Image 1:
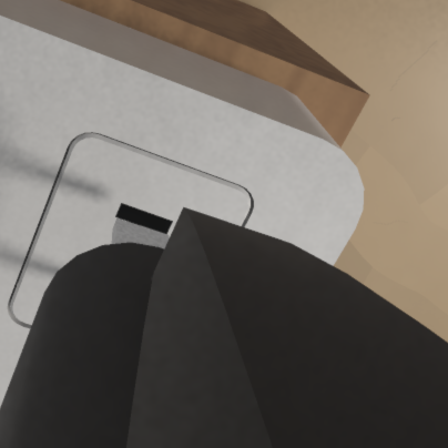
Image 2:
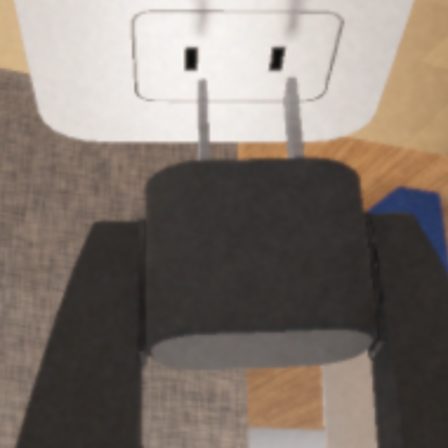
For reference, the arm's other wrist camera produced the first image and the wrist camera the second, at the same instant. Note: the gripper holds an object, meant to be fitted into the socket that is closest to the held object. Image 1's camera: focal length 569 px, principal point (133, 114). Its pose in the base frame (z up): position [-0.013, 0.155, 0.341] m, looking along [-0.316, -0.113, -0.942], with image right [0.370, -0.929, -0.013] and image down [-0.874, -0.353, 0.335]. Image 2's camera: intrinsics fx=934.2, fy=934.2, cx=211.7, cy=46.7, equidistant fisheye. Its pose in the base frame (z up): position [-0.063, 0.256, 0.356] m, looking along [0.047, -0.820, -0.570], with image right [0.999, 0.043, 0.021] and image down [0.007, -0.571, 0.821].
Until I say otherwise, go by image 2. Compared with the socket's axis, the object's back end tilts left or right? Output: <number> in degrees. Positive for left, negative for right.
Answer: -1
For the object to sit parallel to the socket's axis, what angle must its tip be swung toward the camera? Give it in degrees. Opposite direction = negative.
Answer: -1
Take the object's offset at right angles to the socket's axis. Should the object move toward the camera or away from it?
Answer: away
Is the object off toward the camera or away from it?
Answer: toward
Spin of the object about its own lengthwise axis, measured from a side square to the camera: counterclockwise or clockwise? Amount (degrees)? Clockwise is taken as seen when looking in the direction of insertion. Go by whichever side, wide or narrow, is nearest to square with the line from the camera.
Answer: 5° clockwise
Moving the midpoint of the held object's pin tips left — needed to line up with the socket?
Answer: yes
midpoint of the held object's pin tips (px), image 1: (121, 274)
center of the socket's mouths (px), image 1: (125, 259)
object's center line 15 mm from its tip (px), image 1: (118, 369)
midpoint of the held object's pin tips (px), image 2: (246, 87)
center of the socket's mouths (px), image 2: (234, 59)
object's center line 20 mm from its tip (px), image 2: (253, 214)
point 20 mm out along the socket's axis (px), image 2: (239, 180)
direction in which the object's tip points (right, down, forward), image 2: [-0.03, -0.83, 0.56]
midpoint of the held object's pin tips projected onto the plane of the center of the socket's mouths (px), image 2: (244, 55)
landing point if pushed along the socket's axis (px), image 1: (123, 248)
